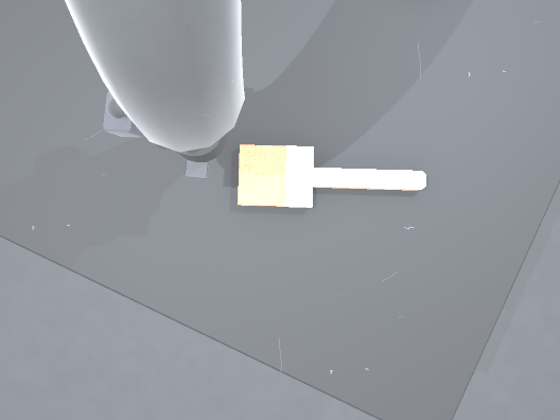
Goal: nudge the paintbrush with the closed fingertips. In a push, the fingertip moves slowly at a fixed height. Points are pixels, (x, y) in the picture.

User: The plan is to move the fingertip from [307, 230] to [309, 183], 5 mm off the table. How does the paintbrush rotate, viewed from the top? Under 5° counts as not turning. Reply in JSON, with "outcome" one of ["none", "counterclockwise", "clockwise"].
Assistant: {"outcome": "none"}

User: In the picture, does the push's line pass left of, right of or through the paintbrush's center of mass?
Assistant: Through it

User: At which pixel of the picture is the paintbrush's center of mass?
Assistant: [308, 177]

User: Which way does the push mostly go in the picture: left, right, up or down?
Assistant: up
